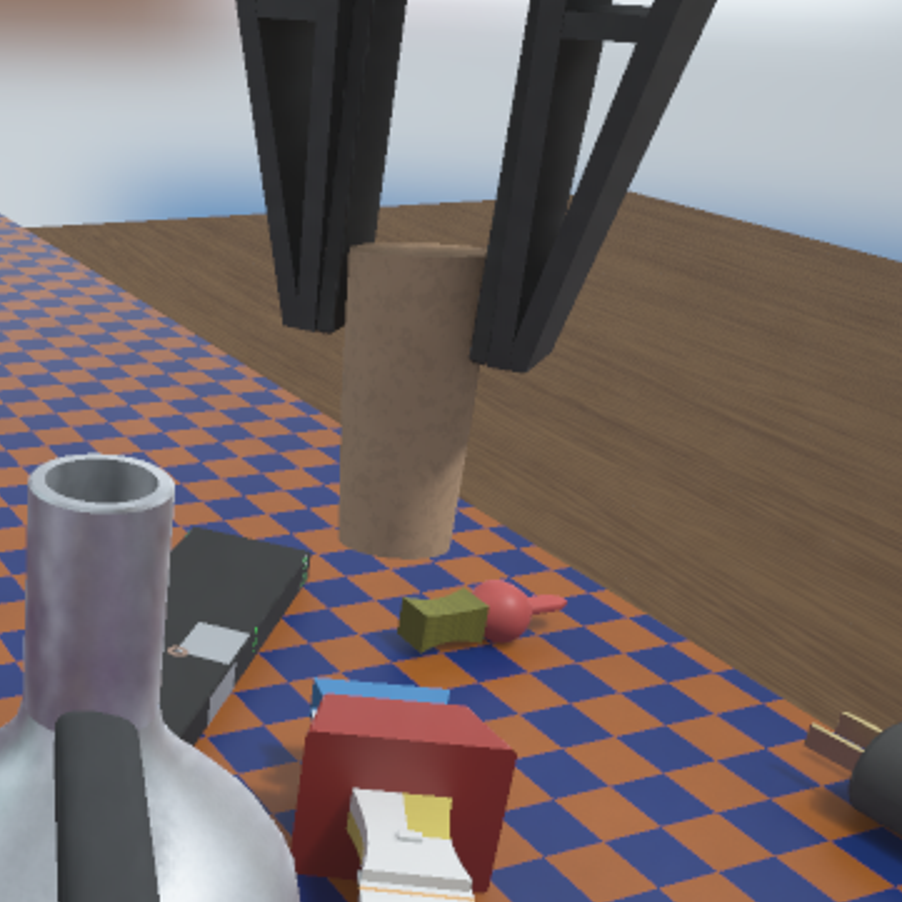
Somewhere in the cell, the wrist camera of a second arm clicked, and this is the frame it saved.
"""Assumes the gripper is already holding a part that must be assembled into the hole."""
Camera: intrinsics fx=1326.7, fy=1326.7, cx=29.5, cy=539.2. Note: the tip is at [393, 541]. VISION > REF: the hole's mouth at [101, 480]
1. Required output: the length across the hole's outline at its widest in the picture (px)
114 px
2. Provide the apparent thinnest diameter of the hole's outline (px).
44 px
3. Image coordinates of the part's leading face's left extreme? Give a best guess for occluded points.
[338, 538]
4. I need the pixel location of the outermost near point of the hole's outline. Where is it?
[93, 502]
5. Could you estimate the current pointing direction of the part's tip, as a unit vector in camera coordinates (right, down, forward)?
[-0.01, 0.95, 0.31]
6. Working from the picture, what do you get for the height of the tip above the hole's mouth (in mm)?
2.4 mm
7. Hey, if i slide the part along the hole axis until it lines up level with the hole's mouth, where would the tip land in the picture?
[389, 564]
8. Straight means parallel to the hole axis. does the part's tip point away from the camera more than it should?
no
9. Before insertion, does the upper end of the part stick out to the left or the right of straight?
left
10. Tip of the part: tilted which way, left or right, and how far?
2.2° to the right
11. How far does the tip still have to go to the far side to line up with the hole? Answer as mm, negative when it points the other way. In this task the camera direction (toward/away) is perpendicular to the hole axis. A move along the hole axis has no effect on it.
+14.5
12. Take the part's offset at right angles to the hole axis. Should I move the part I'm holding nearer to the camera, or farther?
I should move it farther.
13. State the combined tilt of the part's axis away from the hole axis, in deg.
7.7°
